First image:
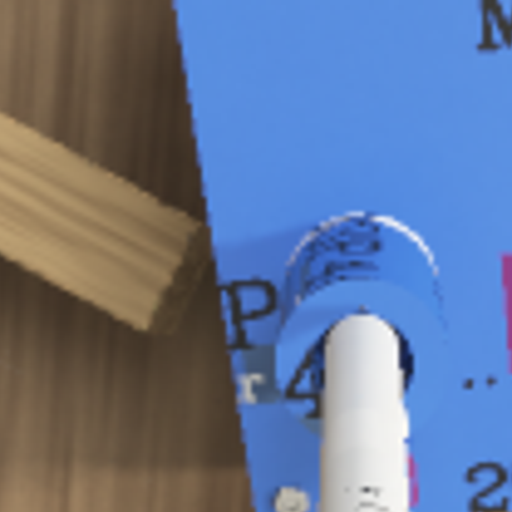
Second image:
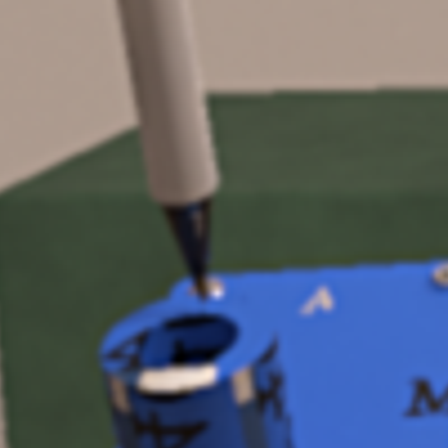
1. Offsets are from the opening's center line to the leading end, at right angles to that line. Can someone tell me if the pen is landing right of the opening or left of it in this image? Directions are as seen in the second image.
It's landing right of it.
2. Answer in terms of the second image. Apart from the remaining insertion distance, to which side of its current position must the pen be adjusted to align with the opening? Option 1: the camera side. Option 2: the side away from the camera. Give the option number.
1
